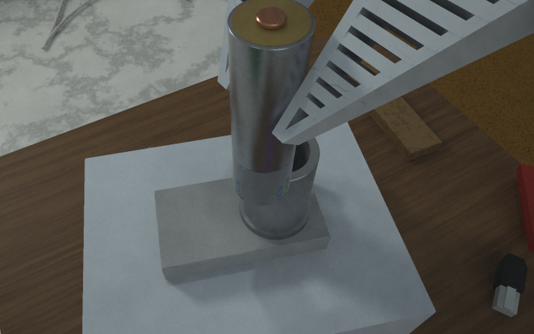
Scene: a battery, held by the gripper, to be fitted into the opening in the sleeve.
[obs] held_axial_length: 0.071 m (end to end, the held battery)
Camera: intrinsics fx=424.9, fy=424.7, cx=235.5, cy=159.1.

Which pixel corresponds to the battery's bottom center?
(261, 181)
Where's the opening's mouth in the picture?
(281, 149)
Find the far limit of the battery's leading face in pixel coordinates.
(263, 158)
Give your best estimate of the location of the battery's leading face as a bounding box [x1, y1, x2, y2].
[233, 158, 289, 206]
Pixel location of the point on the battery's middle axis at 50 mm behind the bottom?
(267, 82)
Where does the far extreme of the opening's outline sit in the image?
(283, 127)
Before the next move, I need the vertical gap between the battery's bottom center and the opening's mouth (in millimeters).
4.5 mm
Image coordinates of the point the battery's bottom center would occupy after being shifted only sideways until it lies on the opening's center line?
(282, 142)
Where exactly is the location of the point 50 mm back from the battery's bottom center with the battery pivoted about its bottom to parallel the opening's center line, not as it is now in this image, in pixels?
(267, 82)
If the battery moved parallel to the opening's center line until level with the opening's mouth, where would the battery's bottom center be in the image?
(260, 188)
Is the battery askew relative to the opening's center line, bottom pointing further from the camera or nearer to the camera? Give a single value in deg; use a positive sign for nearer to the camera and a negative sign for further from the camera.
0
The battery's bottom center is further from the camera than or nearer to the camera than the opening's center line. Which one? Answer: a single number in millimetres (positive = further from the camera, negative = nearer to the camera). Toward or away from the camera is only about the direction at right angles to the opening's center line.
-19.4
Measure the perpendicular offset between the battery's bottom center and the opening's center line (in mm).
20.4 mm
